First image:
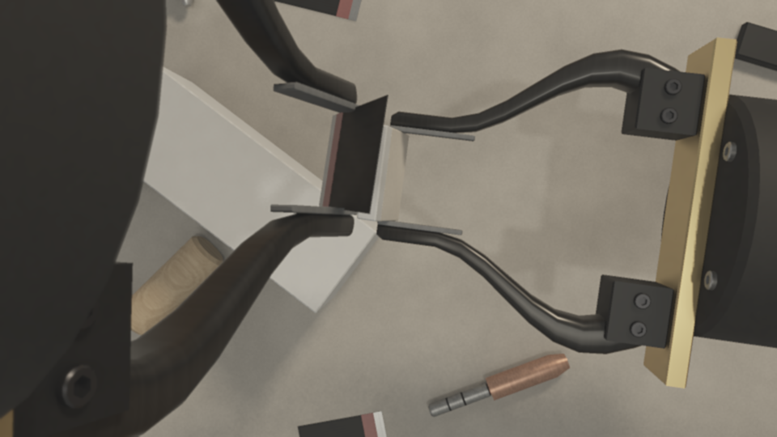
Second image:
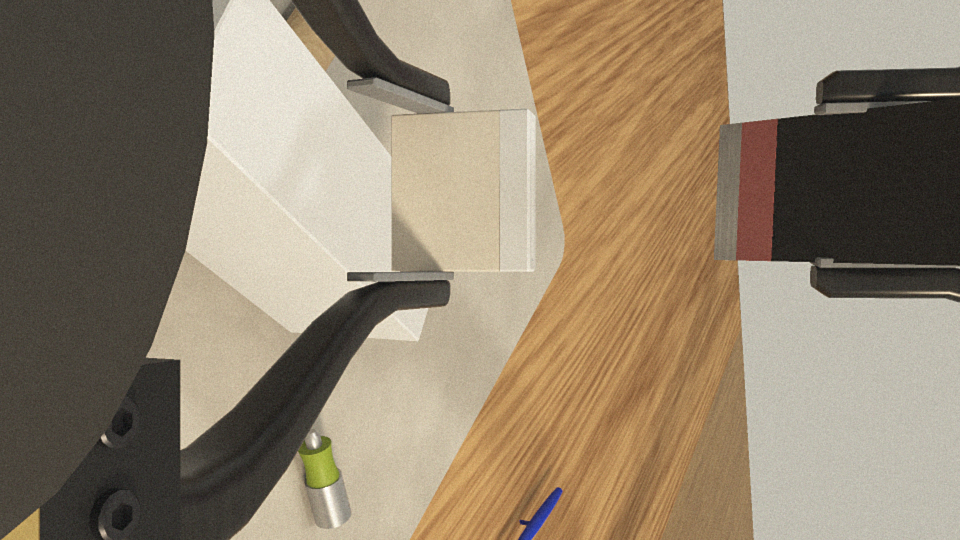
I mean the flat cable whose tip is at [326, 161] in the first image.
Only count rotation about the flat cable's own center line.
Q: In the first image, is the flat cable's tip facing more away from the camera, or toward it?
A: away
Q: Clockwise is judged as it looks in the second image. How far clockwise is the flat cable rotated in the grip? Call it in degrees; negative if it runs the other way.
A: 7
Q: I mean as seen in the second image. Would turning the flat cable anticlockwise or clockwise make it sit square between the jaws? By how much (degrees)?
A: anticlockwise, 7 deg
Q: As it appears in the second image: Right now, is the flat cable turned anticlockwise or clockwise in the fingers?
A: clockwise
